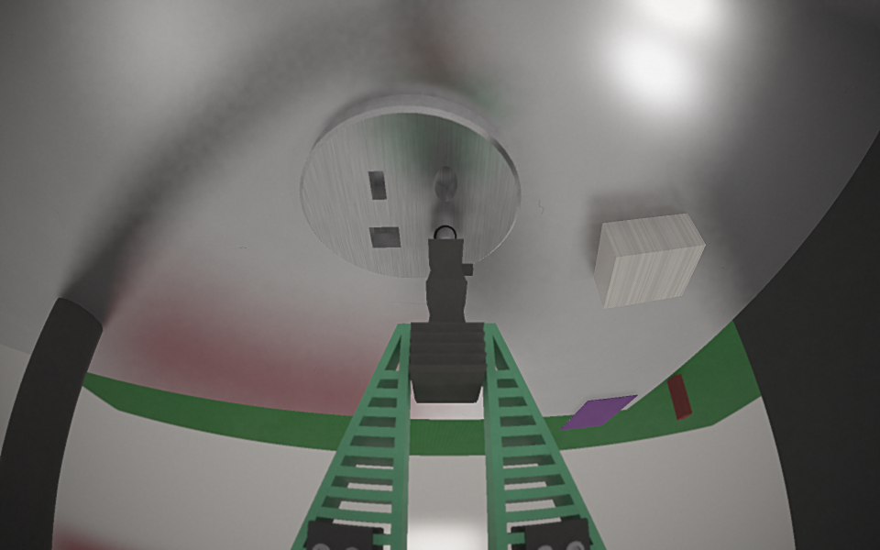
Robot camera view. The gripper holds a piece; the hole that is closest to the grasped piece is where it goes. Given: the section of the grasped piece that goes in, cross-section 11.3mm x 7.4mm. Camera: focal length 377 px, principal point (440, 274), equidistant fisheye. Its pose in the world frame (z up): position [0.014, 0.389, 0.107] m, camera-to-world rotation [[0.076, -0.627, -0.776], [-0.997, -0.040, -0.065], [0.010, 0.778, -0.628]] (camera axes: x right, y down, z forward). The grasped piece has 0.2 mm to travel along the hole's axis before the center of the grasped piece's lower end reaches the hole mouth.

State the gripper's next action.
It's lined up and straight, so slide it straight in.
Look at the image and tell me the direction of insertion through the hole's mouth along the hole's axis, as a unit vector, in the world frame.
[0.00, 0.00, -1.00]
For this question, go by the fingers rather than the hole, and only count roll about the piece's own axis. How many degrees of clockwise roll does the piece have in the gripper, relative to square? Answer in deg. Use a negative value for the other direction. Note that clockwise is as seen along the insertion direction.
0
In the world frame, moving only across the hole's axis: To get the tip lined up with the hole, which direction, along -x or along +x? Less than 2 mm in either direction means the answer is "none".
none
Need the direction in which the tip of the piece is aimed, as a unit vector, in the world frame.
[0.01, -0.01, -1.00]
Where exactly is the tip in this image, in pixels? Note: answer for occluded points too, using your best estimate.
(445, 236)
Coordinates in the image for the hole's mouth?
(445, 237)
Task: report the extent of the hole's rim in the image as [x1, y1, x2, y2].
[434, 225, 456, 247]
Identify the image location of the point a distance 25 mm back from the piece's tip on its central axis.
(446, 285)
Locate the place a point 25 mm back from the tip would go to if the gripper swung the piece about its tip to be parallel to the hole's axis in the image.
(446, 285)
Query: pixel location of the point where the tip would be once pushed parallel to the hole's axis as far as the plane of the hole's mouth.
(445, 236)
